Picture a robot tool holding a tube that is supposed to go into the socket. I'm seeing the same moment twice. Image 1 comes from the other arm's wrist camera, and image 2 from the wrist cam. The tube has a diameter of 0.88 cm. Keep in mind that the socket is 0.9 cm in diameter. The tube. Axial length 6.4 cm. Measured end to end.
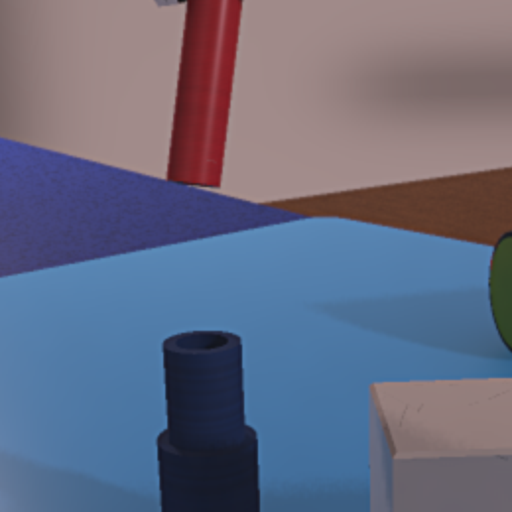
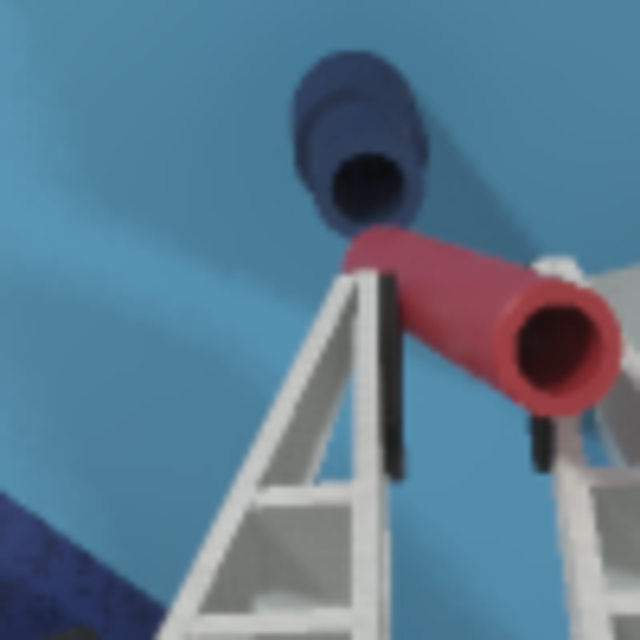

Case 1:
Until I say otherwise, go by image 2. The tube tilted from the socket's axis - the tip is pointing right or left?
left
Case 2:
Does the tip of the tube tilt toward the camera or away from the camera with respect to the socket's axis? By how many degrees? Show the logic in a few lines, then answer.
Tip at (385, 269)
50 mm back along its center line: (505, 324)
If it were straight, that would be at (432, 496)
The difference has a component of 141.8 px toward the camera
At about 12.81 px/mm, that's 141.8 / 12.81 = 11.1 mm
Its tail end leans asin(11.1 / 50) = 13° that way, so its tip points away from the camera
So: away, 13°
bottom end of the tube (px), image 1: (193, 184)
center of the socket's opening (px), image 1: (201, 341)
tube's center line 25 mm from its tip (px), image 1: (211, 27)
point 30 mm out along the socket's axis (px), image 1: (192, 162)
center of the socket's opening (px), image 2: (369, 188)
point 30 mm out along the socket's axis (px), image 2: (386, 274)
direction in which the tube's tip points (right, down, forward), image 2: [-0.17, 0.04, 0.98]
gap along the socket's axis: 26.6 mm
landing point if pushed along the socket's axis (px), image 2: (370, 194)
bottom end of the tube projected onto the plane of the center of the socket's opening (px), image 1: (201, 343)
